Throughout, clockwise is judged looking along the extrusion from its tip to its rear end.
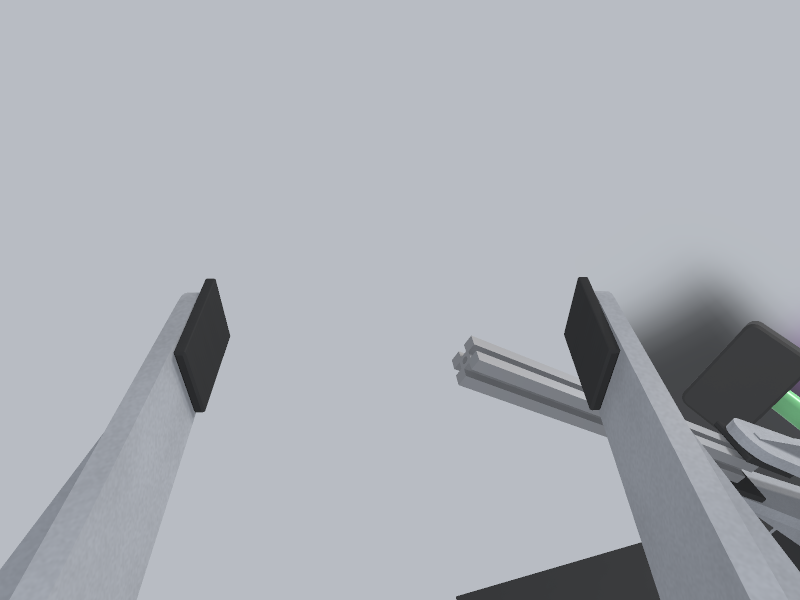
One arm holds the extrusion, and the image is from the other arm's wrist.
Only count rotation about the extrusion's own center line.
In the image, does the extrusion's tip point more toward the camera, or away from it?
toward

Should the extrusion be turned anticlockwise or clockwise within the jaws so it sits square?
anticlockwise
